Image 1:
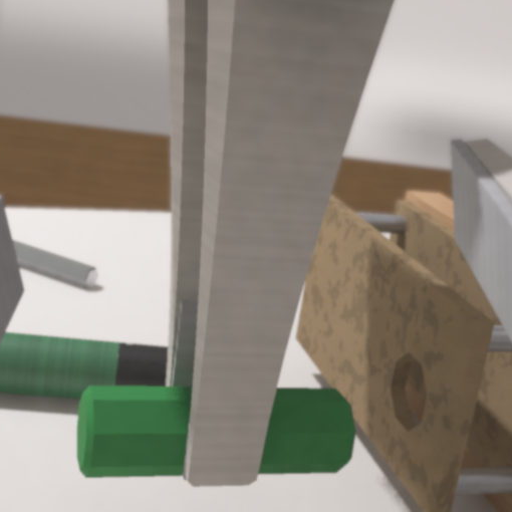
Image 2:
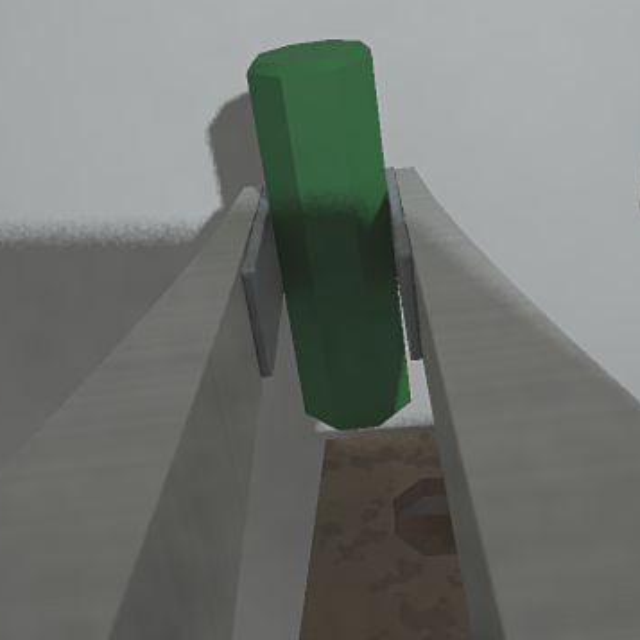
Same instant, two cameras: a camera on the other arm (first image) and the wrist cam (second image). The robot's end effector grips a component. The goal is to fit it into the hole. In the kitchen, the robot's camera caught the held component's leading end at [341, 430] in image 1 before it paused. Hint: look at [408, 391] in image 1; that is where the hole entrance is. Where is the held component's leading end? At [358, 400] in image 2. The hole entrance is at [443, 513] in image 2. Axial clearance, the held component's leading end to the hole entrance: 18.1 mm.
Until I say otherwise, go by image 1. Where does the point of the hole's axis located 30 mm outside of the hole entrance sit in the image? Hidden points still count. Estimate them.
[269, 390]

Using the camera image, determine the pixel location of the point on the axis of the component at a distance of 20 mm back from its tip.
[240, 430]

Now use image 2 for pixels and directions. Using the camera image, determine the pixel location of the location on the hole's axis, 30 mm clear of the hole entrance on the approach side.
[425, 332]

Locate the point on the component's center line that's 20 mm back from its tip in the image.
[340, 273]

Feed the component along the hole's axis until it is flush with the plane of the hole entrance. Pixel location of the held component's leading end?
[373, 502]

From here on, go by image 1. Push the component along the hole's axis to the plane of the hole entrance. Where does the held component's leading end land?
[427, 429]

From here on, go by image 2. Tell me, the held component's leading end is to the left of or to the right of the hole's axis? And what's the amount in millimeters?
10.0 mm left

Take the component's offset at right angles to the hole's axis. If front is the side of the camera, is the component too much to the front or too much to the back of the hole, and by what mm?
Too much to the back, 3.7 mm.
